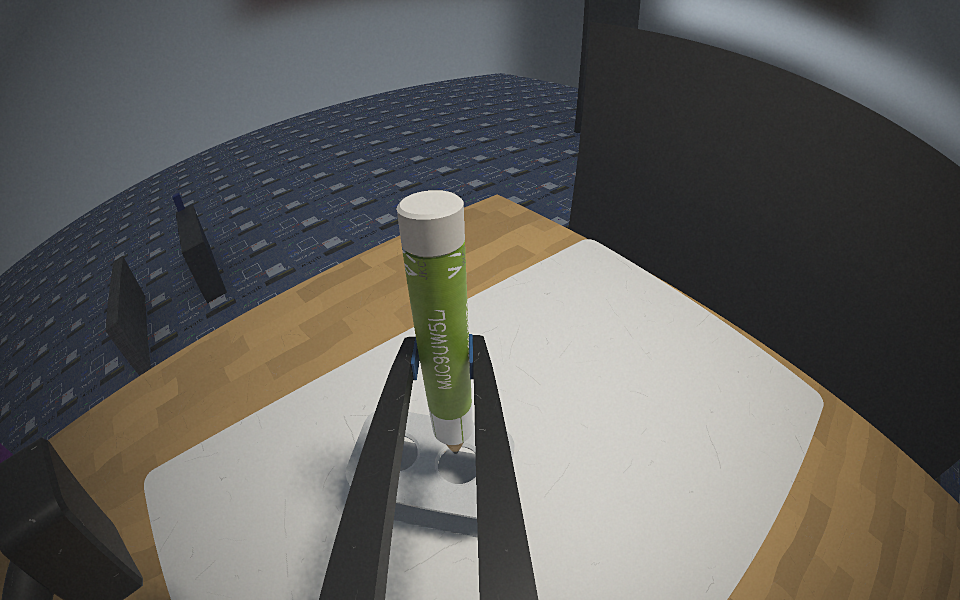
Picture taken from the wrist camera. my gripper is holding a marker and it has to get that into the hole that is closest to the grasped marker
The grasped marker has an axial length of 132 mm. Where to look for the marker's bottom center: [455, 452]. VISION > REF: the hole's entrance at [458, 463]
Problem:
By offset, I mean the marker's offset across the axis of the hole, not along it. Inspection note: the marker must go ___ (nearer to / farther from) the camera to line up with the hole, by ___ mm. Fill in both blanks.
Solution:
Farther from, 1.0 mm
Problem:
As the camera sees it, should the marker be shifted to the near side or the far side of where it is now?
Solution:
the far side
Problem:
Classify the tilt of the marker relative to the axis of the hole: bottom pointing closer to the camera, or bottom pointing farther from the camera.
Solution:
Closer
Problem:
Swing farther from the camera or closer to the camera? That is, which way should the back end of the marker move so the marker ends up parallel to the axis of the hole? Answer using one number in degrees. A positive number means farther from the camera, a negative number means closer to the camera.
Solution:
-3
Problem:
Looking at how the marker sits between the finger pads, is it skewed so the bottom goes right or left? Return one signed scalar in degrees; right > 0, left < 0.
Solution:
0
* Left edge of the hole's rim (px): [437, 465]
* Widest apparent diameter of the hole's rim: 43 px
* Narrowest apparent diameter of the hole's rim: 38 px
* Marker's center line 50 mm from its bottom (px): [448, 392]
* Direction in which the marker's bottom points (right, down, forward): [0.01, 0.76, 0.65]
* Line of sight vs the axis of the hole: 25°
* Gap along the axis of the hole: 15.8 mm
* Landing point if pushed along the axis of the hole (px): [457, 465]
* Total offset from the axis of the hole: 1.3 mm
